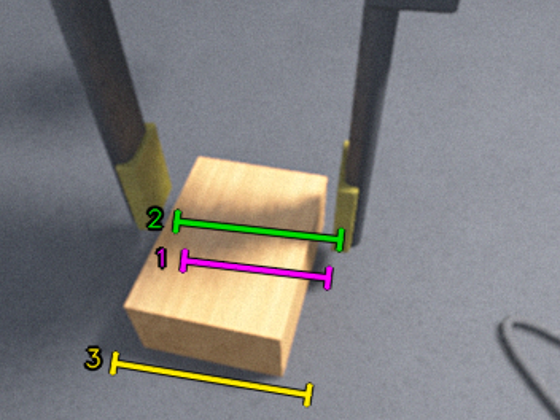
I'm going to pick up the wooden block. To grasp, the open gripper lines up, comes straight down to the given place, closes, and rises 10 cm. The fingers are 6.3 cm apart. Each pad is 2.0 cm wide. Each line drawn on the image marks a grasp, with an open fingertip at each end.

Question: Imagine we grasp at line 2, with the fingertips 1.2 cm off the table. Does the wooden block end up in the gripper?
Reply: Yes
